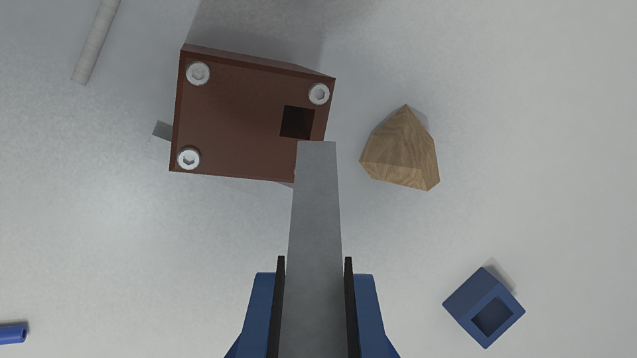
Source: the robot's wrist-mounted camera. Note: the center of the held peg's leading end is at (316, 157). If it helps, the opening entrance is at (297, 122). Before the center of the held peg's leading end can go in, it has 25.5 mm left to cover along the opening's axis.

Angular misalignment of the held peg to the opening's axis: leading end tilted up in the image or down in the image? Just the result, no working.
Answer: up
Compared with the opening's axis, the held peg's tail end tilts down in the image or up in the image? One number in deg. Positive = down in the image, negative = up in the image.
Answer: +14.6
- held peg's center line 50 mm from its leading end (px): (313, 310)
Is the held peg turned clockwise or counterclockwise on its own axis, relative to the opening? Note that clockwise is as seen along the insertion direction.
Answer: counterclockwise
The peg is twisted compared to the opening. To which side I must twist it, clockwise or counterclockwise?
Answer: Clockwise
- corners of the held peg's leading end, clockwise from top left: (297, 140), (335, 141), (334, 172), (298, 172)
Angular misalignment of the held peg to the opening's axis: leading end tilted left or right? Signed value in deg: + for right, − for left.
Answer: +15.3
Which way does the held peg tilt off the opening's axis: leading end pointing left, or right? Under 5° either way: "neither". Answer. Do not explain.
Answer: right
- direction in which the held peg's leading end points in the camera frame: [0.00, -0.56, 0.83]
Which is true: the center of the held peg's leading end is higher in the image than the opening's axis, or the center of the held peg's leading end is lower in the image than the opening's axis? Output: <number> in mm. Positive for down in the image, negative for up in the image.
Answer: +4
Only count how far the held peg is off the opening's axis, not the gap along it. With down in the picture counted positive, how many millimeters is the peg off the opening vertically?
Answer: 4 mm
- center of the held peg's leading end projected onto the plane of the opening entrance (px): (295, 135)
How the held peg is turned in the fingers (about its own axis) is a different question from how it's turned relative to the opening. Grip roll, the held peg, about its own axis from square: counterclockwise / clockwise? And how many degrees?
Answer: 0.0°
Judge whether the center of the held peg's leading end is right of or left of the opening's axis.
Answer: left
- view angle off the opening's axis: 17.4°
